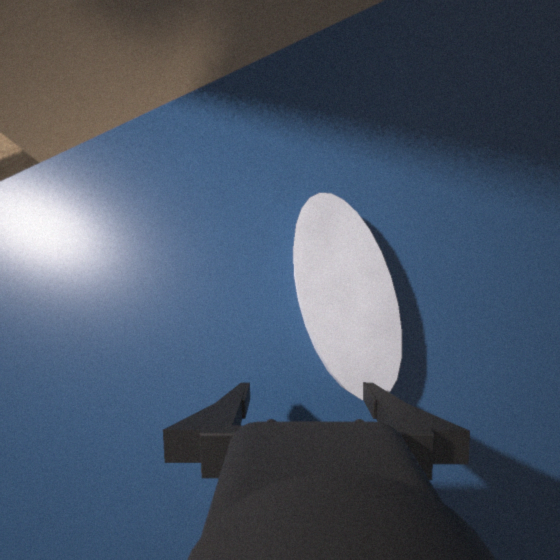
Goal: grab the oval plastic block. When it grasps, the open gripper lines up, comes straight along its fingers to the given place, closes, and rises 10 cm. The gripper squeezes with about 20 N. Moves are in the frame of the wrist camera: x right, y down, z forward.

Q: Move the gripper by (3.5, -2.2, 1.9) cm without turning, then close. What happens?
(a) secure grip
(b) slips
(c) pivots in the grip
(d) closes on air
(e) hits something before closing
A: a
